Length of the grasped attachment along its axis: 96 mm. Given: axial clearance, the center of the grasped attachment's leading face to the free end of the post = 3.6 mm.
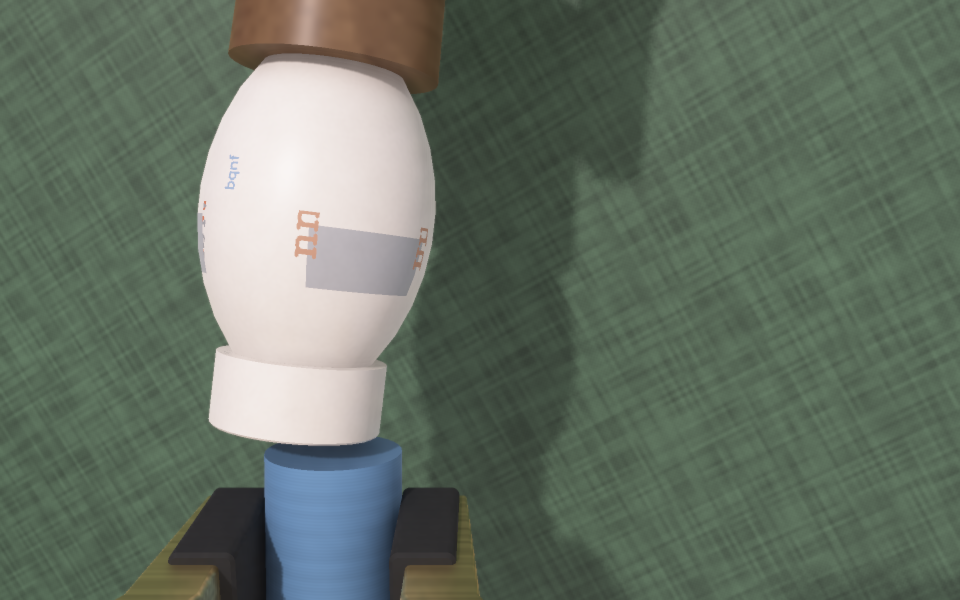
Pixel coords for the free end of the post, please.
[333, 450]
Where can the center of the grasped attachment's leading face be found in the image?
[295, 426]
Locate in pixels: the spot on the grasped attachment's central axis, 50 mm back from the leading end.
[333, 81]
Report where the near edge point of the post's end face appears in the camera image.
[335, 470]
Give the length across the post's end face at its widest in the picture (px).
137 px
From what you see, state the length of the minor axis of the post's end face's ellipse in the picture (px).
37 px
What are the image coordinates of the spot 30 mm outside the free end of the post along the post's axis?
[332, 245]
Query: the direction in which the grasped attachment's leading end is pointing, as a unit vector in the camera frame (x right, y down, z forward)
[-0.12, 0.99, 0.04]
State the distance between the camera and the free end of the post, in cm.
13.6 cm
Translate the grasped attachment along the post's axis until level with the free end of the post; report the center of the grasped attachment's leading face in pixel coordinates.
[295, 451]
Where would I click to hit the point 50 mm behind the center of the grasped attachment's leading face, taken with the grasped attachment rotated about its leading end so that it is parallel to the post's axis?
[291, 74]
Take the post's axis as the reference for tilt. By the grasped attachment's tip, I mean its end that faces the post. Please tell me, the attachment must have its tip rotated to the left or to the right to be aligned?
To the right.
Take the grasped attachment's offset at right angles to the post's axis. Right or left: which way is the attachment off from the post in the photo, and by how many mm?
Left, 5.5 mm
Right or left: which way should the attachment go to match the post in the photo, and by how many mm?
Right, 5.5 mm
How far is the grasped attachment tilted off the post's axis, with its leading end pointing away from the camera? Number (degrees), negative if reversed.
-3
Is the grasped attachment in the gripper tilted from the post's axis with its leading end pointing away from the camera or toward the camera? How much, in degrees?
toward, 3°
